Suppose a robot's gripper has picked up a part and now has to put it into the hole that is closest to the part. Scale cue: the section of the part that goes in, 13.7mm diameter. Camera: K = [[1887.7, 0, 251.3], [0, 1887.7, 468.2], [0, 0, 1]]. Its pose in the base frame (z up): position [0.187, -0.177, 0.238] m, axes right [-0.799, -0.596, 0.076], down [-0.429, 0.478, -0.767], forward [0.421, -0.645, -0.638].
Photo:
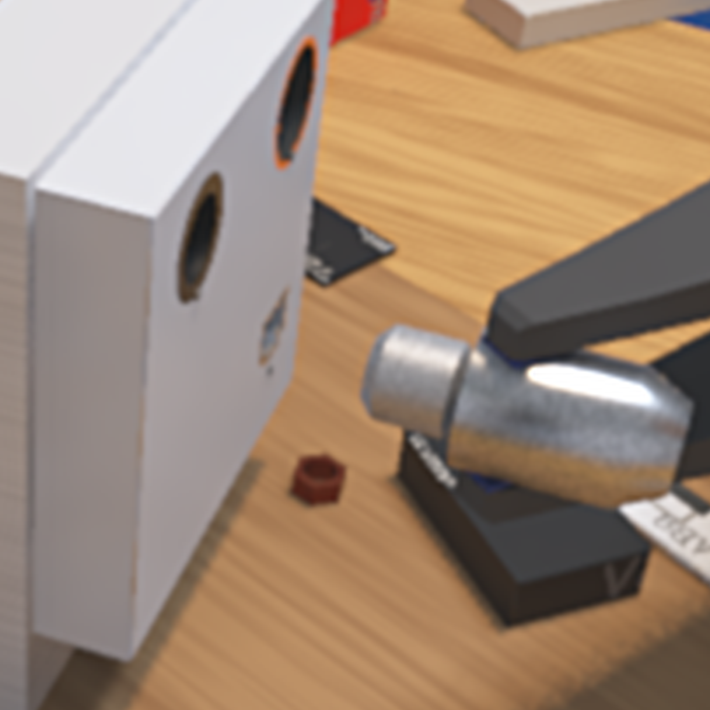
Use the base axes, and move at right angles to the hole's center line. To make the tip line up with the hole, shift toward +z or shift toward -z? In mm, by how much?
+z, 4.4 mm

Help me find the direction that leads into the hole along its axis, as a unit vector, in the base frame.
[0.95, 0.30, 0.00]

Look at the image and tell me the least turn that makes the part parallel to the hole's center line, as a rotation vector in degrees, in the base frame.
[0, 0, 0]

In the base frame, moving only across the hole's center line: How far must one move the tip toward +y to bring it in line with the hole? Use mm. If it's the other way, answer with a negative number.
-13.3

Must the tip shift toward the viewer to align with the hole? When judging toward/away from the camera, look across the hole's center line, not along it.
No

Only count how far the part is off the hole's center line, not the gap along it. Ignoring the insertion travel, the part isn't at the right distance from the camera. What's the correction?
Move it farther from the camera.
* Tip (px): (371, 368)
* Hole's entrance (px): (200, 238)
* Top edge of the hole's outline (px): (212, 191)
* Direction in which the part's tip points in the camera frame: [-0.94, -0.27, 0.21]
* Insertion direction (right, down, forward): [-0.94, -0.27, 0.21]
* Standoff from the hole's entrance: 30.6 mm
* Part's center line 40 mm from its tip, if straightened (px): (656, 444)
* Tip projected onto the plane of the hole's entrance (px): (164, 313)
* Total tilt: 0.0°
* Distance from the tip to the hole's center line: 14.6 mm
